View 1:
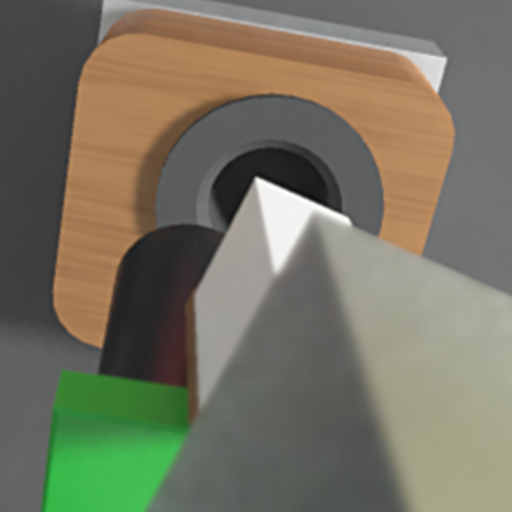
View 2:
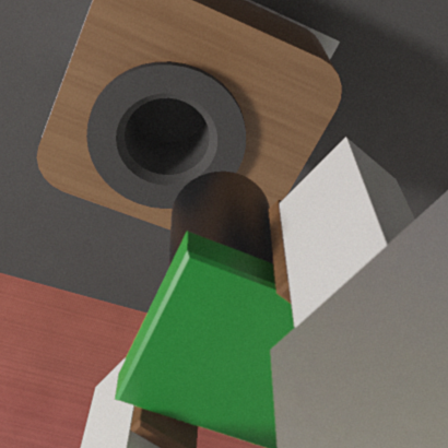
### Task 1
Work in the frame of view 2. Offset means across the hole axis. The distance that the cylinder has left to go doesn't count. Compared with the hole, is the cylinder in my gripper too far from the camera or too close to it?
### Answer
It's too far from the camera.
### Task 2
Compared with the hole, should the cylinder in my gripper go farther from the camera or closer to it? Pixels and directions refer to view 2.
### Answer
It should go closer to the camera.
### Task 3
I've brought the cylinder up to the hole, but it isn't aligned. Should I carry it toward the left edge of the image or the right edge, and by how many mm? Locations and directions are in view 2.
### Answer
The left edge, 11.0 mm
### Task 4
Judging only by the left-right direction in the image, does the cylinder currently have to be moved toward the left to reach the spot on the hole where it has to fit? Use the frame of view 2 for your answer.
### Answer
Yes
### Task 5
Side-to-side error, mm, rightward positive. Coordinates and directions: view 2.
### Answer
11.0 mm
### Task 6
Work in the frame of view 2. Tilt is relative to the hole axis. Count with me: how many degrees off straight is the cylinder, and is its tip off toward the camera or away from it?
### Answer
6 degrees, away from the camera.
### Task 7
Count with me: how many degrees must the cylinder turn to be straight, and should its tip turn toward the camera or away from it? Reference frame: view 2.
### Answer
6 degrees, toward the camera.
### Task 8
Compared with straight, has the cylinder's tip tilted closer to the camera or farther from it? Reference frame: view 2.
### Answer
Farther from the camera.
